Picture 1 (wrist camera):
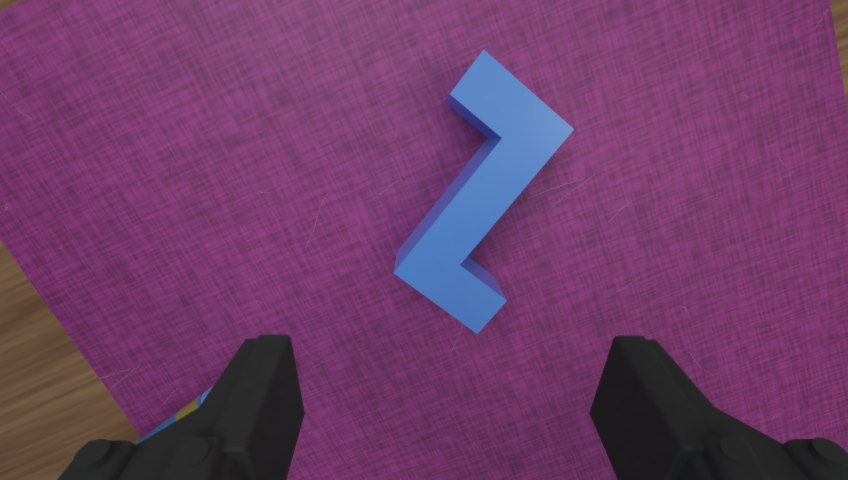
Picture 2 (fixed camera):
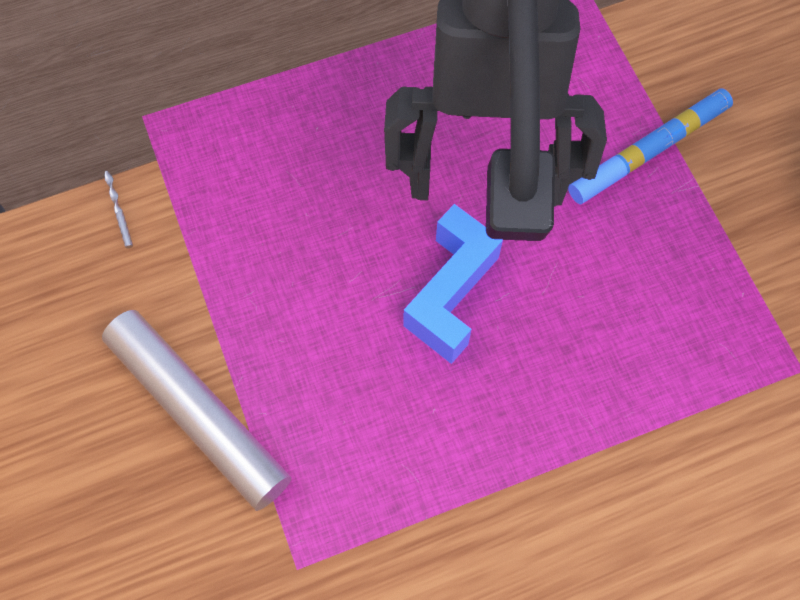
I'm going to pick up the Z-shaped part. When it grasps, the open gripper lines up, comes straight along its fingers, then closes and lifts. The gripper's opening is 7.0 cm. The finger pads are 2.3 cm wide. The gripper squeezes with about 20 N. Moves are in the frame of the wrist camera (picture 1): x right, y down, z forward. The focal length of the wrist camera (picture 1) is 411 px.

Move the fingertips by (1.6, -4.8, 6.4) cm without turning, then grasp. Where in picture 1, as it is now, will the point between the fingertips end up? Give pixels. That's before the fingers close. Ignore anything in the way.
(481, 199)

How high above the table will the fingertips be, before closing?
1.9 cm

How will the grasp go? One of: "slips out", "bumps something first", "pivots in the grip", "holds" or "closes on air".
holds
